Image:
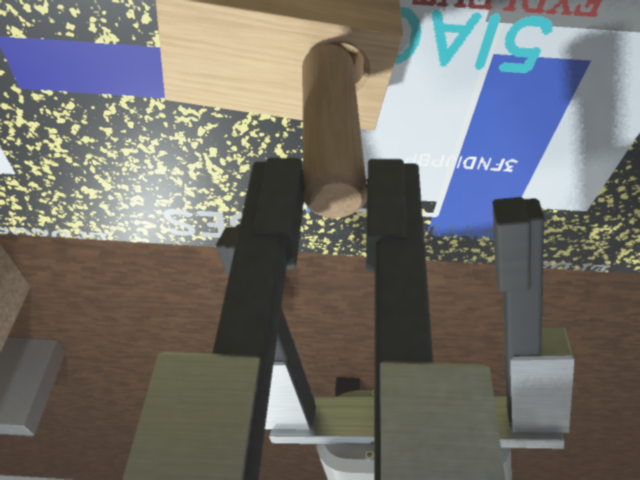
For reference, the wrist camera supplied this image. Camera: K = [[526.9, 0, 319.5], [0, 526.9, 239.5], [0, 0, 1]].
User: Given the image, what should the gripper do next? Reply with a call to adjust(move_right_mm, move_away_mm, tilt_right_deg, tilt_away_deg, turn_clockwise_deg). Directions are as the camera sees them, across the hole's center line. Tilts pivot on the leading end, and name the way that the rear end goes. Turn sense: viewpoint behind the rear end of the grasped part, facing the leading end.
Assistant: adjust(4.3, 2.5, -4, 0, 0)
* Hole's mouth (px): [338, 70]
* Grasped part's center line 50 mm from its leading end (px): [333, 156]
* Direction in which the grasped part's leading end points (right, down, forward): [-0.03, -0.79, 0.62]
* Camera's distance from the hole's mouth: 21.0 cm
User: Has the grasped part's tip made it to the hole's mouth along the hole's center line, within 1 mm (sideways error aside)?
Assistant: Yes
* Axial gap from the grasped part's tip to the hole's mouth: 0.001 m
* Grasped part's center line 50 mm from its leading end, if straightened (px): [322, 155]
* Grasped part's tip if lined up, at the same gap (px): [338, 71]
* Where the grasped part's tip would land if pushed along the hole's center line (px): [327, 63]
